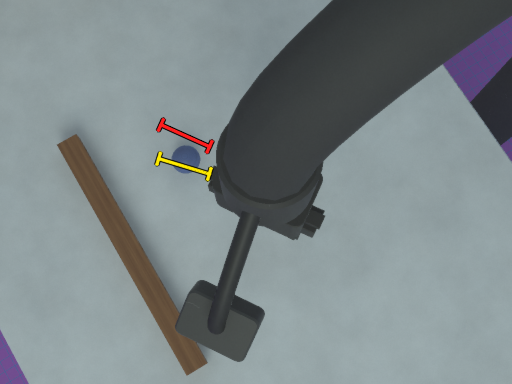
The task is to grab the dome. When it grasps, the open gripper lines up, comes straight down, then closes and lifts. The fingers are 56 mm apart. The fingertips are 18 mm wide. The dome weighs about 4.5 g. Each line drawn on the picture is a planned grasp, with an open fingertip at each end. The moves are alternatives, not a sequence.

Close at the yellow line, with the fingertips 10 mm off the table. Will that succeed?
No

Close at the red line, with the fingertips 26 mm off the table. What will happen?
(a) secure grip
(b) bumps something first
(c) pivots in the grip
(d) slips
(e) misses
e
